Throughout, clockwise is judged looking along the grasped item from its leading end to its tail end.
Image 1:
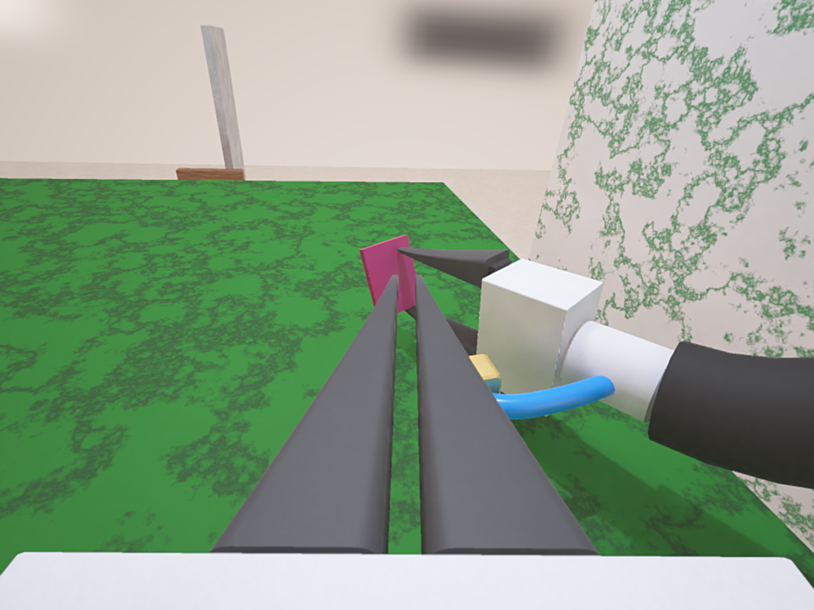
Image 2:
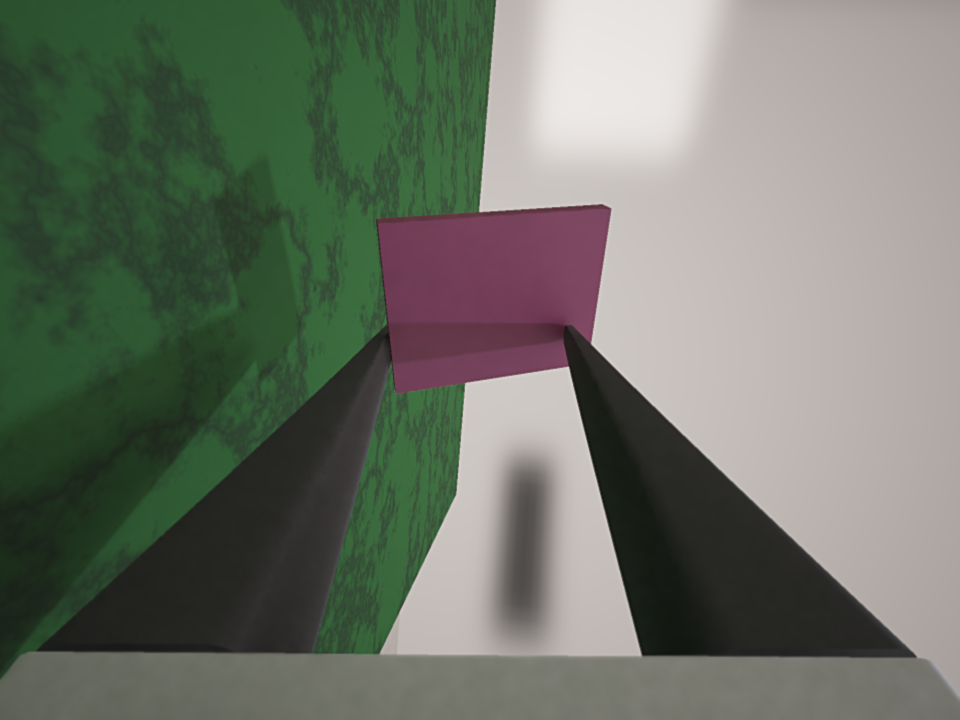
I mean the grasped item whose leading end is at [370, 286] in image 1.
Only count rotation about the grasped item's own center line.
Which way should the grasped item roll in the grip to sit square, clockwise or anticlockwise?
clockwise
